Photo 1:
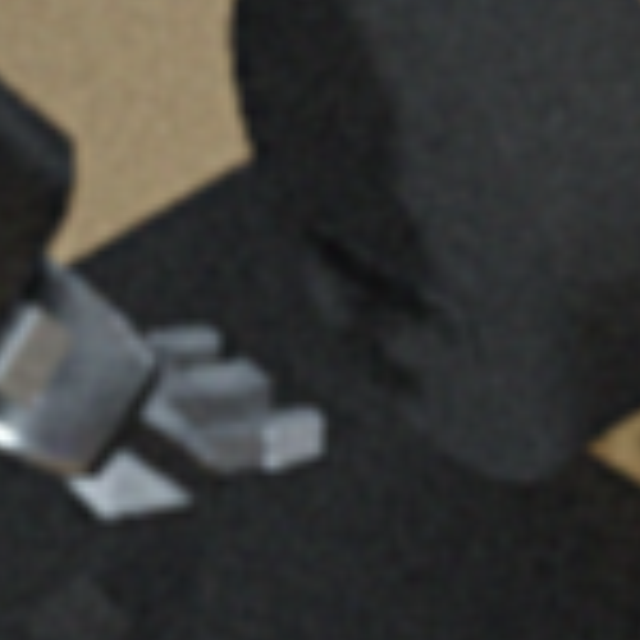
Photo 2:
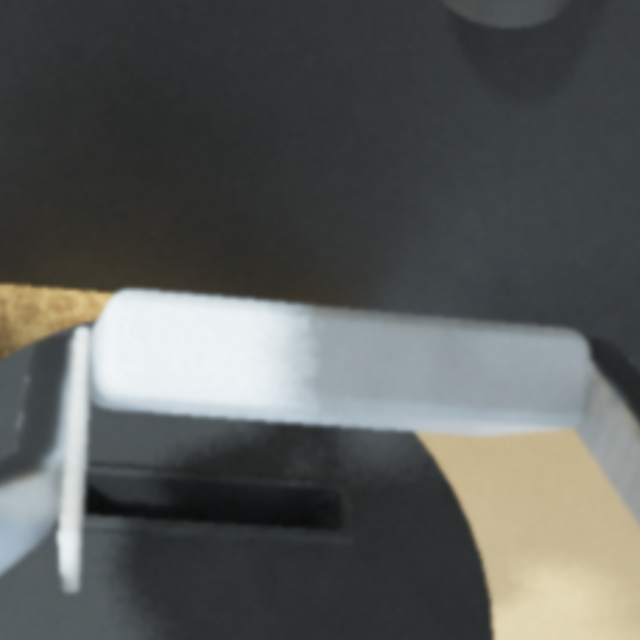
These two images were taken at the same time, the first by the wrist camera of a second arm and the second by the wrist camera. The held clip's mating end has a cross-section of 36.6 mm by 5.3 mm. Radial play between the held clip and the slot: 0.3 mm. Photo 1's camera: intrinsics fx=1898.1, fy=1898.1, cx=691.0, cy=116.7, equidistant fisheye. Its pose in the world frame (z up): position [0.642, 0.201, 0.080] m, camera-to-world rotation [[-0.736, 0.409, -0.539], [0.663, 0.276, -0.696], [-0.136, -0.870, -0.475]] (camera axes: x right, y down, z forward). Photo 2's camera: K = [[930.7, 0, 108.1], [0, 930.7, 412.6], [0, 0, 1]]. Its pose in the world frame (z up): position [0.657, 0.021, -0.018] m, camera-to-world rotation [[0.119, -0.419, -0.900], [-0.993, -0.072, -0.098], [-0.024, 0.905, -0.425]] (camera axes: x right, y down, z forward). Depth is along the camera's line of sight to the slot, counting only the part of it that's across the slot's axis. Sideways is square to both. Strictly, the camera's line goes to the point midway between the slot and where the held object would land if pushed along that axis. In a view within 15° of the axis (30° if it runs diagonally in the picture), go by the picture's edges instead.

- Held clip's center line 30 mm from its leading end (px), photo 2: (343, 364)
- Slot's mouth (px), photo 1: (382, 286)

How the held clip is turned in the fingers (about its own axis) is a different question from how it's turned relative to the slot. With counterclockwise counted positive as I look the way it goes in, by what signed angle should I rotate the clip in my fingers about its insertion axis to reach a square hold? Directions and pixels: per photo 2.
3°
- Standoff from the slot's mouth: 22.5 mm
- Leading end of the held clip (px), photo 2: (249, 395)
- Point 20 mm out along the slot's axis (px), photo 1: (265, 351)
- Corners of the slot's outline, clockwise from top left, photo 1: (310, 226), (454, 315), (463, 352), (319, 260)

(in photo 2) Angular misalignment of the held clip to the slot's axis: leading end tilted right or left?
Left
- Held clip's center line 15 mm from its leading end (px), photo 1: (162, 405)
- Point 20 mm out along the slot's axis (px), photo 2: (245, 443)

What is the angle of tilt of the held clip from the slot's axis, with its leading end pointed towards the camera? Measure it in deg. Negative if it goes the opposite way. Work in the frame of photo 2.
-18

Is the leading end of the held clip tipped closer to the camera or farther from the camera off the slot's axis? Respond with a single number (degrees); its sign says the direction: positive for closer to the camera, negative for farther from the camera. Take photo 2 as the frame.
-18
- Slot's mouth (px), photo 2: (207, 501)
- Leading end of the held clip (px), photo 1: (259, 388)

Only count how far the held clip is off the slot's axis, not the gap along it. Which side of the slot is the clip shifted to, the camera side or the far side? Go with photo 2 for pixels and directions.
The far side, 4.3 mm.
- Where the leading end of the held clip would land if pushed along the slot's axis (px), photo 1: (390, 315)
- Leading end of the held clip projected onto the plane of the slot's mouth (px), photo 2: (207, 467)
